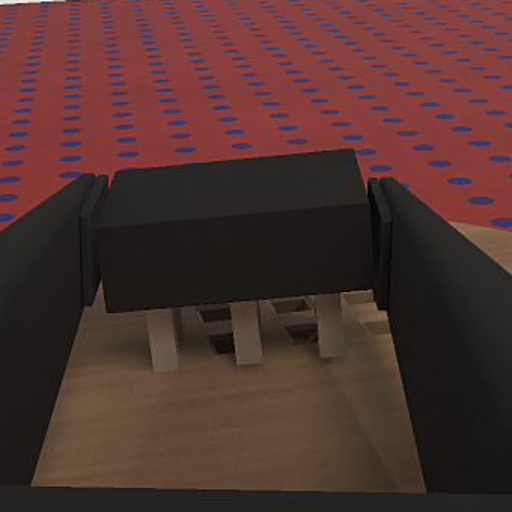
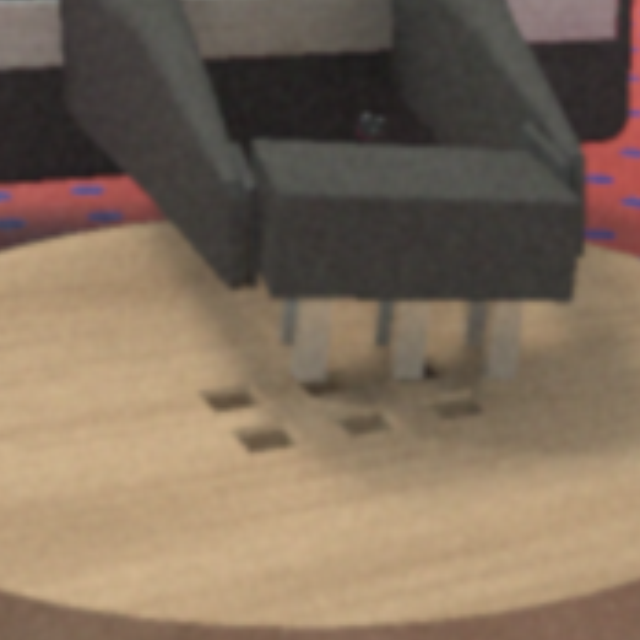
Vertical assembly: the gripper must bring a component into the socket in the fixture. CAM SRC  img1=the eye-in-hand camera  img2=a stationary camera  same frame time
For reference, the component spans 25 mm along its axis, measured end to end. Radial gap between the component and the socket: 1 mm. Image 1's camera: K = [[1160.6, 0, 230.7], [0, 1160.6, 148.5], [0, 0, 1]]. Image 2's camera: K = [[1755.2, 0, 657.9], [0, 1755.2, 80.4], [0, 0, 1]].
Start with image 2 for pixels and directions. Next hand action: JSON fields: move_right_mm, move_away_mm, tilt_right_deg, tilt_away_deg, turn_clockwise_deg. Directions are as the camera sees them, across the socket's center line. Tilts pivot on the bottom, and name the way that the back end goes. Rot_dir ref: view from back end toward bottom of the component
{"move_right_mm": -5.7, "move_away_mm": -11.6, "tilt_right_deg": -3, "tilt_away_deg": -2, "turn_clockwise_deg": -12}
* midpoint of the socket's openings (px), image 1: [300, 317]
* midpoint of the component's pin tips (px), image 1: [249, 340]
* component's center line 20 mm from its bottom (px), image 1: [235, 214]
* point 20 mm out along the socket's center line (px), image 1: [296, 197]
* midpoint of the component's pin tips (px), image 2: [395, 356]
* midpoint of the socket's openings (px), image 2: [346, 401]
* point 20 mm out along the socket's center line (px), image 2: [352, 243]
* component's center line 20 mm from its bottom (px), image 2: [410, 206]
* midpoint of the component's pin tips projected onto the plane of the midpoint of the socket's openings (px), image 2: [394, 365]
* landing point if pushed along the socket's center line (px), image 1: [249, 347]
